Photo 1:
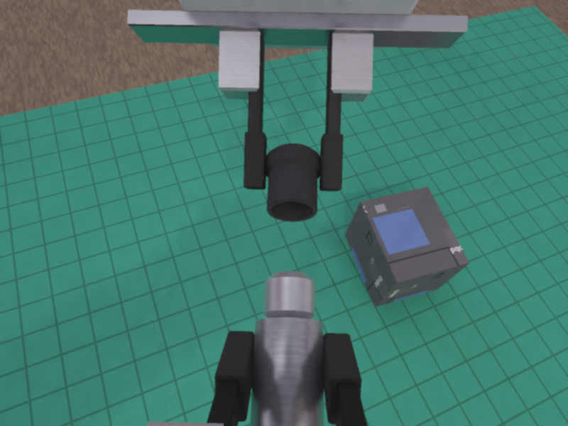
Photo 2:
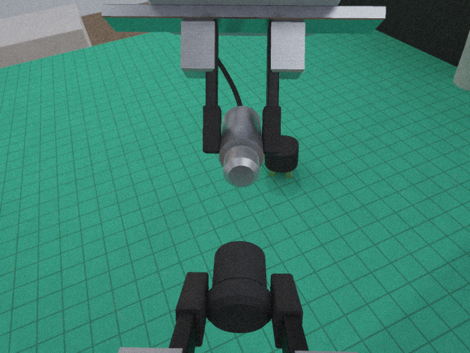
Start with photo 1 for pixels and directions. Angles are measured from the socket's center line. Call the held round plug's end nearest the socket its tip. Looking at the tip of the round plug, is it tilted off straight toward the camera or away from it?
Toward
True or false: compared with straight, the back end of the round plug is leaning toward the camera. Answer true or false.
false
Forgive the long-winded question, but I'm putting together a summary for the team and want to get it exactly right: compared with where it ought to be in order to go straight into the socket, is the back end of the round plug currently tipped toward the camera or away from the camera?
Away
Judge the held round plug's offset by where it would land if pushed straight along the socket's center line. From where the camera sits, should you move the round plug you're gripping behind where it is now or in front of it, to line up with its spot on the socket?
Behind
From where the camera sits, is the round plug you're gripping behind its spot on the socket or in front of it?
In front
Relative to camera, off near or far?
Near
